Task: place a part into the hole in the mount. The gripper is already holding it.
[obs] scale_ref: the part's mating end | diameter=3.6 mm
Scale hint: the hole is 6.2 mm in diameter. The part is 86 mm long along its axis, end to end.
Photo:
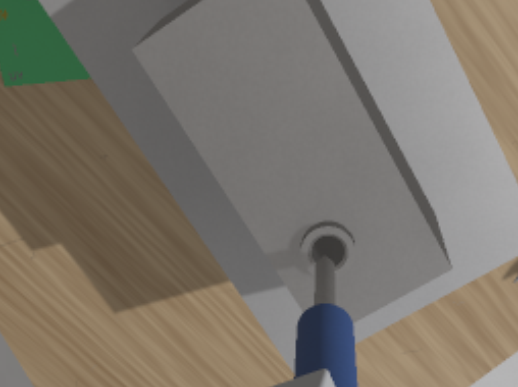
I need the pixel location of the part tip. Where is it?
(324, 256)
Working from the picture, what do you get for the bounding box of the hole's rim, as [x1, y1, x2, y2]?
[311, 237, 344, 269]
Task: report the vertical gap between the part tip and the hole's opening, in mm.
0.2 mm
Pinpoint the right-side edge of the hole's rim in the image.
(344, 253)
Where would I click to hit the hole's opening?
(328, 253)
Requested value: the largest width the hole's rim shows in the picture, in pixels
33 px
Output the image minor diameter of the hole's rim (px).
32 px
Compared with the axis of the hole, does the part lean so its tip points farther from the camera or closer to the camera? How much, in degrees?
0 degrees
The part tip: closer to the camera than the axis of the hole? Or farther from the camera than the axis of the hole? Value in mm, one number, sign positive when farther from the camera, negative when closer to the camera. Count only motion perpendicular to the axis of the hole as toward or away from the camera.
+0.6
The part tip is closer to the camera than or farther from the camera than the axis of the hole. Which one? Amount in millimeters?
farther, 0.6 mm
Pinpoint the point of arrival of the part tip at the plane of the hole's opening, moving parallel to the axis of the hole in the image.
(324, 256)
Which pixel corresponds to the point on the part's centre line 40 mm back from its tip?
(325, 351)
